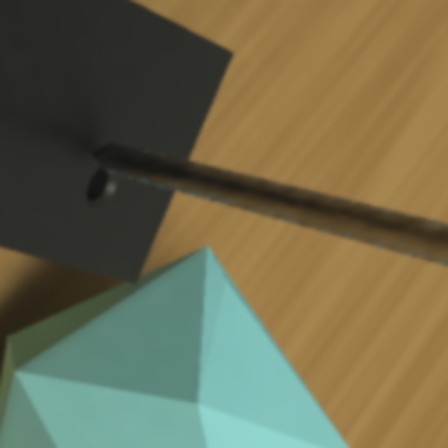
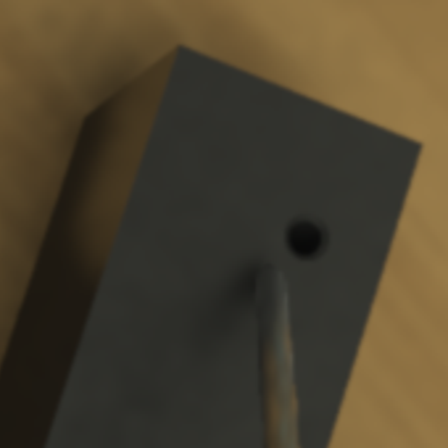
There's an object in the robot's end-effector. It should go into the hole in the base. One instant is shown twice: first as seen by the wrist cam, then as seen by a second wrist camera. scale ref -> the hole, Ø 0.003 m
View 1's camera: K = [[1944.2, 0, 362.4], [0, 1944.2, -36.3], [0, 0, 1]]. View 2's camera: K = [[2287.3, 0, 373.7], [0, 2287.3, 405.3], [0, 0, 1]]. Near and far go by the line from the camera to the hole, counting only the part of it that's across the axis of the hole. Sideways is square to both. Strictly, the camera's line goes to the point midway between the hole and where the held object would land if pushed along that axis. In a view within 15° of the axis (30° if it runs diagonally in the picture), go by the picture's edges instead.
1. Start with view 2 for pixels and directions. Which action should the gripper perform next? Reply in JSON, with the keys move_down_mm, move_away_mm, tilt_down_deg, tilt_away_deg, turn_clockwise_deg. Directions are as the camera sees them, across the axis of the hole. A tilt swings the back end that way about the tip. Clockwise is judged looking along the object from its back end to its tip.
{"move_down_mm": -1.2, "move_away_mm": 4.1, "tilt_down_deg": -20, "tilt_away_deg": 25, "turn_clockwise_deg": 0}
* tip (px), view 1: [94, 152]
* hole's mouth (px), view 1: [102, 186]
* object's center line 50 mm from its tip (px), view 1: [422, 238]
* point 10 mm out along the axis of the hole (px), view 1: [192, 227]
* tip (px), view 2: [268, 266]
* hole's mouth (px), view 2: [306, 237]
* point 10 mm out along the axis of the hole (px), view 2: [345, 222]
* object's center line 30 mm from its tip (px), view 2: [279, 414]
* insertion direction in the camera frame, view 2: [-0.34, 0.05, 0.94]
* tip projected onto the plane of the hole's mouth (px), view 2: [268, 266]
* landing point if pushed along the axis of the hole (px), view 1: [91, 151]
